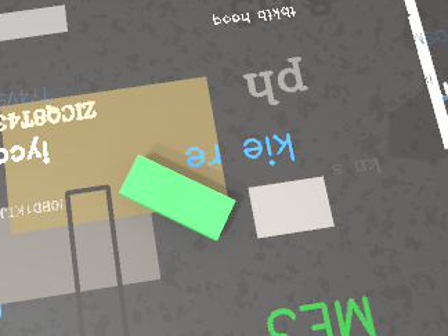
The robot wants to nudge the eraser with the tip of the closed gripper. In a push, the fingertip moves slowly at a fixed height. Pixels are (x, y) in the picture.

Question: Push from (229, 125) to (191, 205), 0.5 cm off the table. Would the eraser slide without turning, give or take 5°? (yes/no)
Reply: no
